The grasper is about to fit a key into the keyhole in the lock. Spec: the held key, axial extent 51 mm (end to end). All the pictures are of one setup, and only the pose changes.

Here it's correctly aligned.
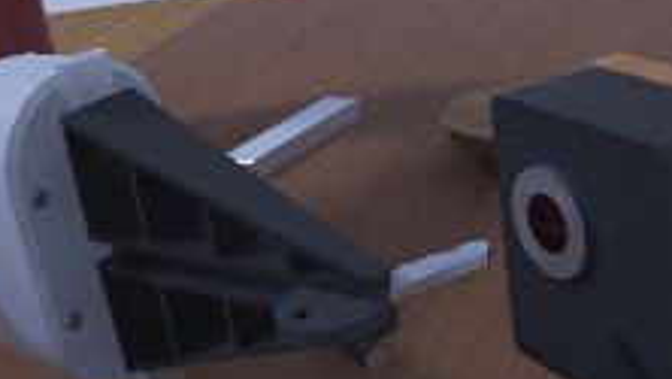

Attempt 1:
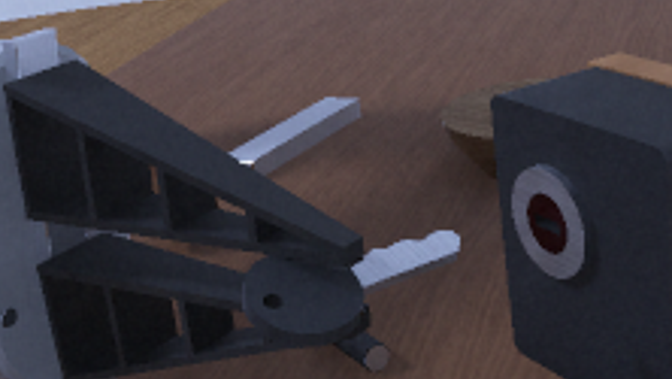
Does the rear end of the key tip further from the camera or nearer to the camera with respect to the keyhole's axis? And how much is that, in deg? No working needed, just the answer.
7° nearer

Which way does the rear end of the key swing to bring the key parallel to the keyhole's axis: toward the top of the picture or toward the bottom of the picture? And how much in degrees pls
1° down

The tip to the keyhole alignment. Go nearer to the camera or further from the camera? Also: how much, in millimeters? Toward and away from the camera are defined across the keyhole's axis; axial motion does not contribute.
3 mm further

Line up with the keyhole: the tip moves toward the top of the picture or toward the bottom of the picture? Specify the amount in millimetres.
4 mm down

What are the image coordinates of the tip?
(455, 239)
